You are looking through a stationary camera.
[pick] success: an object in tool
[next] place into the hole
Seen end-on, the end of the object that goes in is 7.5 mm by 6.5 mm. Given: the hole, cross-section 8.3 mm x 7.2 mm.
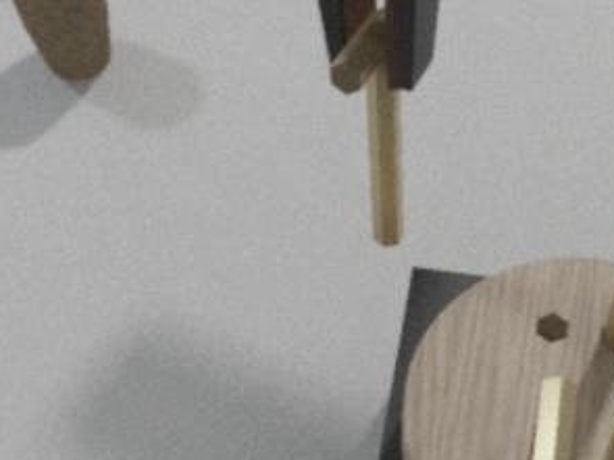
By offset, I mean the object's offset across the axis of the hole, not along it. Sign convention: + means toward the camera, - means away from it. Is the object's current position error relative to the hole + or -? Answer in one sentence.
The error is -.

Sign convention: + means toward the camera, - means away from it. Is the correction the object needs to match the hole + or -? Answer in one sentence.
The correction is +.

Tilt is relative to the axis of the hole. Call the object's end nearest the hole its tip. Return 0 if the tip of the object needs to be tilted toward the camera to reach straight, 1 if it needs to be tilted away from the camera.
1

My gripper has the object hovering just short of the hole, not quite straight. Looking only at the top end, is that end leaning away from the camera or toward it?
Away from the camera.

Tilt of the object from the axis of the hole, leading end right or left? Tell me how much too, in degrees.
Right, 3 degrees

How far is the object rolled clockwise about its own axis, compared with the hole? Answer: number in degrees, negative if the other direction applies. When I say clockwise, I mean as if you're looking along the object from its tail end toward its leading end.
12
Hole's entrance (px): x=552, y=327
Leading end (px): x=388, y=239
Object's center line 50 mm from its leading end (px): x=381, y=51
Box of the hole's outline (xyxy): [536, 313, 568, 342]
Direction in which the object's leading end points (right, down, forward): [-0.01, 0.66, 0.75]
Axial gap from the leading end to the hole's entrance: 3.4 mm
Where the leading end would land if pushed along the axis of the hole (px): x=388, y=247
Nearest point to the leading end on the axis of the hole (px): x=554, y=320
